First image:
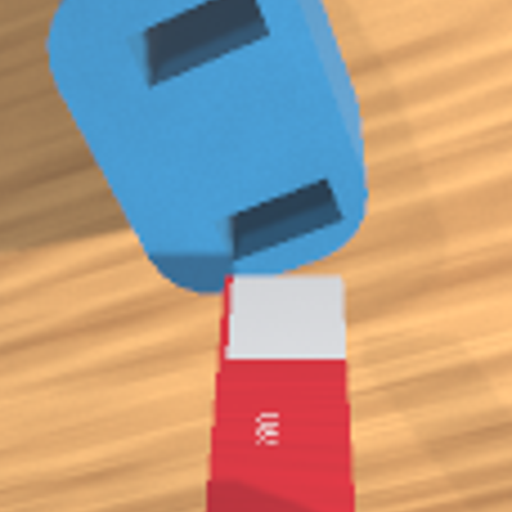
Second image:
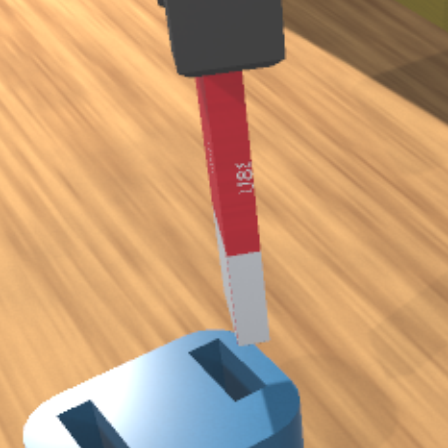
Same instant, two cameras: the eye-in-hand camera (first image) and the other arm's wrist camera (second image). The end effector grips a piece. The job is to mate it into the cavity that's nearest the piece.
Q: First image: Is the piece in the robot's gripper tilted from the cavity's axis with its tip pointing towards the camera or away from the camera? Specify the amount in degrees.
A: 0°

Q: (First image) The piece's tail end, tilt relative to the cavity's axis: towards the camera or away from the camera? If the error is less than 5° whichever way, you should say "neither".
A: neither

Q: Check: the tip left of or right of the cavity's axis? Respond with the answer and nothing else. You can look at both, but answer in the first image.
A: right

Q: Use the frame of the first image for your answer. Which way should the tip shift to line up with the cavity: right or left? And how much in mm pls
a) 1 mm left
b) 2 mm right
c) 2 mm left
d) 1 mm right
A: a

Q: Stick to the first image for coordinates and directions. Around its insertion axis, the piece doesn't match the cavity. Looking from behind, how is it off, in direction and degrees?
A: Clockwise by 22°

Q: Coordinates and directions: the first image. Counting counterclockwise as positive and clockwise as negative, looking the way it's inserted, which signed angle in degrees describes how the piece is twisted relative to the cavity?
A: -22°

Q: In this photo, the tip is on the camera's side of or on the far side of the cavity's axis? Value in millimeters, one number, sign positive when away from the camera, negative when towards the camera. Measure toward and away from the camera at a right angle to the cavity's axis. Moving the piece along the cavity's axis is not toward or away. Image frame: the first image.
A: +6
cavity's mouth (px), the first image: [278, 221]
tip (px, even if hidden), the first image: [282, 292]
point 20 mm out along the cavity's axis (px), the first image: [276, 285]
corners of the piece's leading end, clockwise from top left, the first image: [227, 277], [338, 277], [337, 307], [228, 307]
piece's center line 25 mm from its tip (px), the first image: [281, 385]
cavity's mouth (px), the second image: [226, 368]
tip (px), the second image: [246, 317]
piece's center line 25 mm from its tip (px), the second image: [234, 219]
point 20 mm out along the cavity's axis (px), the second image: [216, 297]
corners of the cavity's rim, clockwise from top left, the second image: [187, 352], [218, 337], [266, 385], [235, 402]
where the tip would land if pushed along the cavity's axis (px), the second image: [251, 361]
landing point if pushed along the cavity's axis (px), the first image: [283, 252]

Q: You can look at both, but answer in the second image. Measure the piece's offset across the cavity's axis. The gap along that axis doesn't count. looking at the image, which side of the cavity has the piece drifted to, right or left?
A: right

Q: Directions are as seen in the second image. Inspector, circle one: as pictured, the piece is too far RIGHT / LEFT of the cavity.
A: Right
